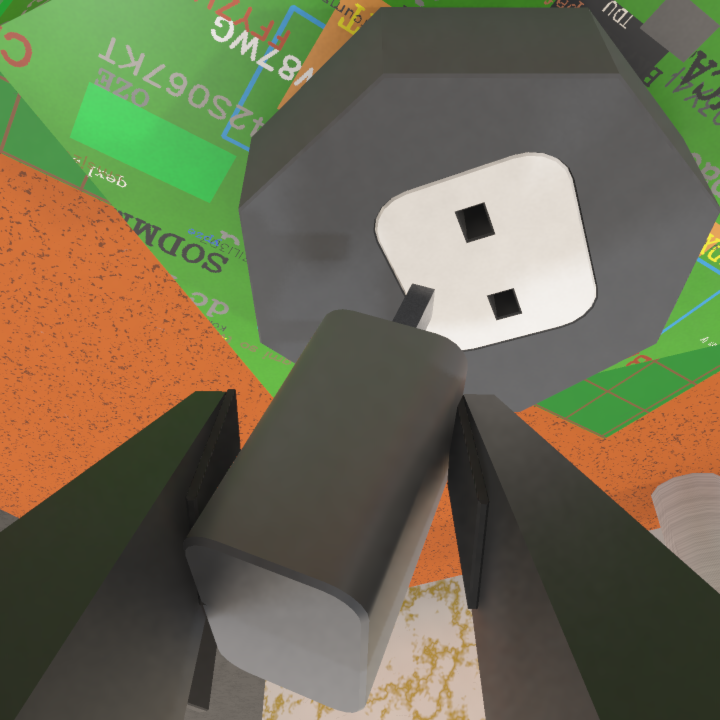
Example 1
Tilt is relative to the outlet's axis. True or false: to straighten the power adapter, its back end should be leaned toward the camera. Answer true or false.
false
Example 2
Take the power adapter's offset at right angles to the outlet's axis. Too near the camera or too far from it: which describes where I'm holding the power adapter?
Too far from it.
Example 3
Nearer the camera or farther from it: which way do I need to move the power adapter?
Nearer the camera.
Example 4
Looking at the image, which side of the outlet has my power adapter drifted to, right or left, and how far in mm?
Left, 15 mm
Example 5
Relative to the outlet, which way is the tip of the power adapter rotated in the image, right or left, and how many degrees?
Right, 20 degrees
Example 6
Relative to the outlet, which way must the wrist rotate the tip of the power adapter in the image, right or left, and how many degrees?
Left, 20 degrees
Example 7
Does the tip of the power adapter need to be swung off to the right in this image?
No.
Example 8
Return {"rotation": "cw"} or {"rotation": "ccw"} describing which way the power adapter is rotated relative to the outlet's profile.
{"rotation": "cw"}
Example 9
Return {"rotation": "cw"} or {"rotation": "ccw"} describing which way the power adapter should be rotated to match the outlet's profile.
{"rotation": "ccw"}
